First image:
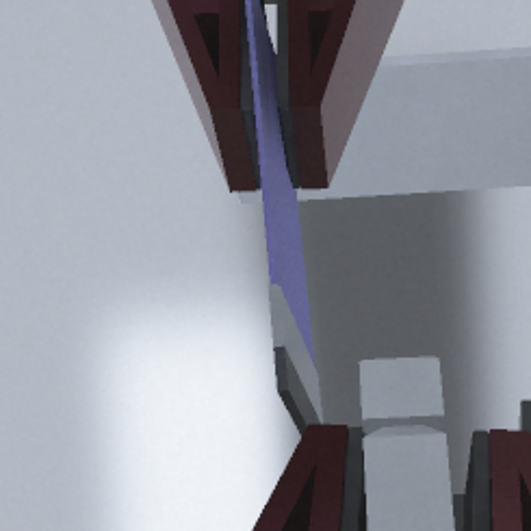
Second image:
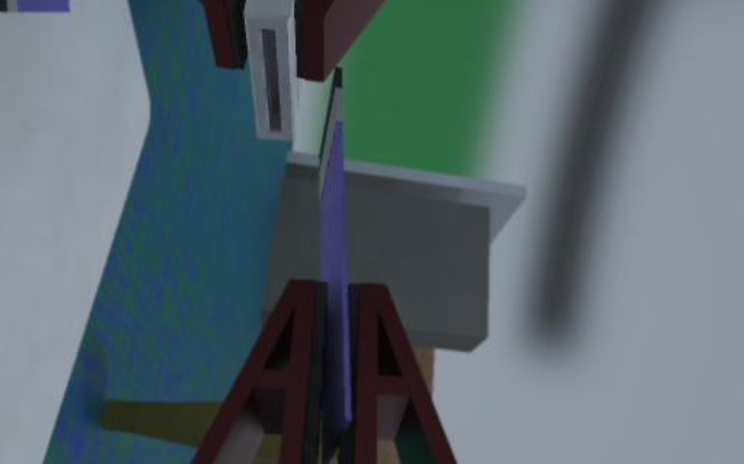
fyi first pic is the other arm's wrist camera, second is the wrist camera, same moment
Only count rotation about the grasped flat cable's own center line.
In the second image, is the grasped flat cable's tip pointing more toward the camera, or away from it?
Away
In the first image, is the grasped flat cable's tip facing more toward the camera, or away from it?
Toward
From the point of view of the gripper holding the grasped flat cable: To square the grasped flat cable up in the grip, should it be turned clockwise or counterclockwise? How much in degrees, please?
Counterclockwise, 7.1°
